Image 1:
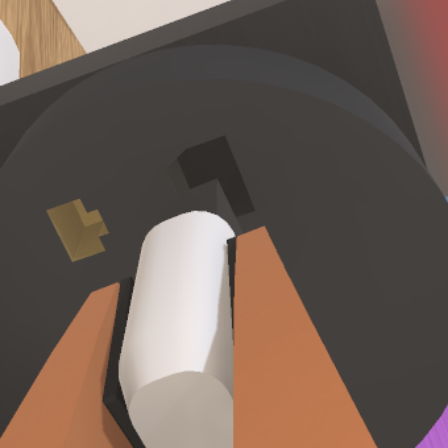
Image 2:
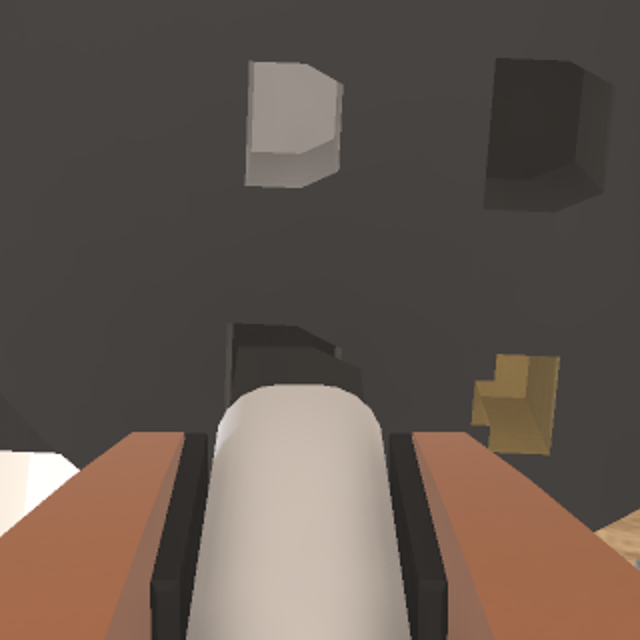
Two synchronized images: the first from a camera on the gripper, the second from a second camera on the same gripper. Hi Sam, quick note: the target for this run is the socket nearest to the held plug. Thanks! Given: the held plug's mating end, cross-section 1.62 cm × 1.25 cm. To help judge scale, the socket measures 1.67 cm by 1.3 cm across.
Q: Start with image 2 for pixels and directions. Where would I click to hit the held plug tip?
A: (299,418)

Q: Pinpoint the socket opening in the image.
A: (282,394)

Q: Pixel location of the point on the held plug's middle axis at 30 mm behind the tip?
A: (299,591)

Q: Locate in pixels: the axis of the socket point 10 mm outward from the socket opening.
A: (280,435)

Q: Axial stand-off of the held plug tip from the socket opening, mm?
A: 12 mm

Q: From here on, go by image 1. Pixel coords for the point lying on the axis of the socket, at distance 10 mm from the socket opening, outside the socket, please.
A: (207,208)

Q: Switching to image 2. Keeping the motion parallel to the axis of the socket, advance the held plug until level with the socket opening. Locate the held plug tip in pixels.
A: (299,372)

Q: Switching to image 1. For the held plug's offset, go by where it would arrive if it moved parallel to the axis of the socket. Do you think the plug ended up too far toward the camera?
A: No

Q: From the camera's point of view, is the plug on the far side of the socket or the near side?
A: The far side

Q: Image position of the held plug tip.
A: (203,228)

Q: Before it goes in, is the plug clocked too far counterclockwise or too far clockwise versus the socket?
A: counterclockwise

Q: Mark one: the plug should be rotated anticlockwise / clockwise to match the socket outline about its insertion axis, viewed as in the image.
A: clockwise

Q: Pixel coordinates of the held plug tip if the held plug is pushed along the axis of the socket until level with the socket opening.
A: (204,200)

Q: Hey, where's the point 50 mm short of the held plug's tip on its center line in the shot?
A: (193,429)

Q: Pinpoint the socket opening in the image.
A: (208,184)

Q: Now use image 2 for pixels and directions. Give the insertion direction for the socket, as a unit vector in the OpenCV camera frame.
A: [0.02, -0.24, 0.97]

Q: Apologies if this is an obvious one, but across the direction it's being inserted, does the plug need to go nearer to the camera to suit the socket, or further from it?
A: further

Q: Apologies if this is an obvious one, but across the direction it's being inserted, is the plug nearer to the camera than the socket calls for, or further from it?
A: nearer
